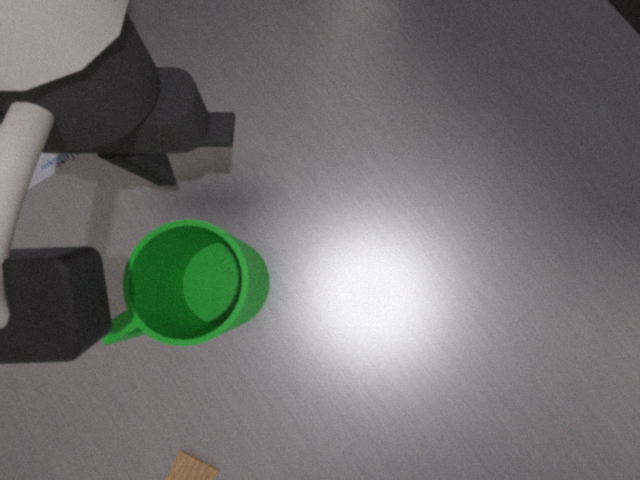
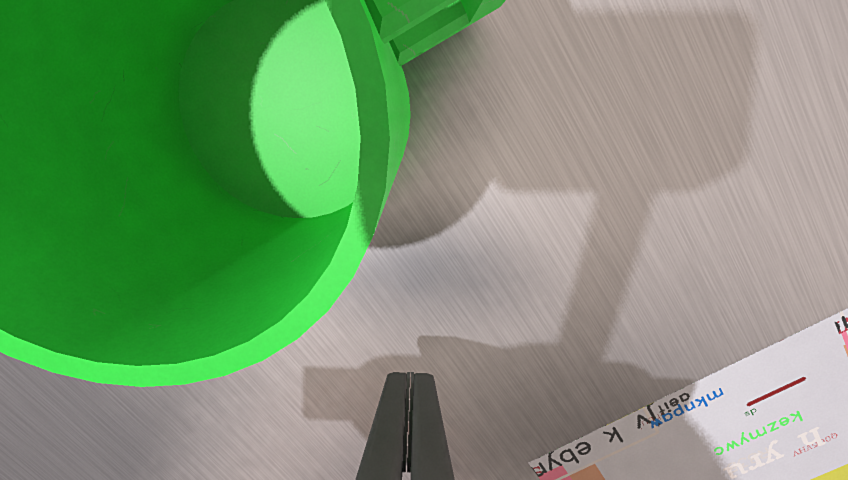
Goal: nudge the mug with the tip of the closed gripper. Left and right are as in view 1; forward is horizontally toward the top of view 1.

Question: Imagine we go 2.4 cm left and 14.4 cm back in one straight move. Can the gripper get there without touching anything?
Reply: No.
